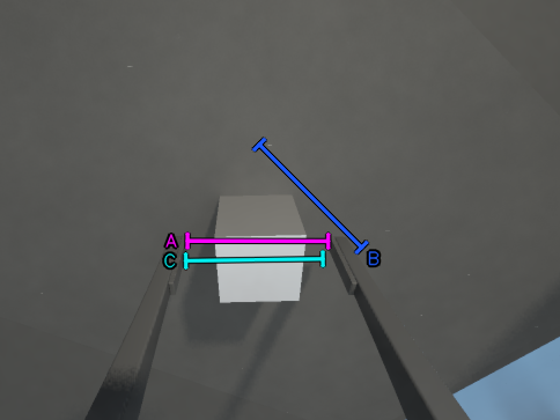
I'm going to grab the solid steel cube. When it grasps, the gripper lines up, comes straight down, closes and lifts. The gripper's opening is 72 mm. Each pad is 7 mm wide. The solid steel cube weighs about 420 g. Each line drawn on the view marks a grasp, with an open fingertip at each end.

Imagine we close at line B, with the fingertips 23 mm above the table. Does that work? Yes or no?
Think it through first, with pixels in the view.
Open fingertips: (259, 144) and (361, 247)
Way in: clear.
Between the pads: nothing. They close 6 mm to the side of it.
Answer: No
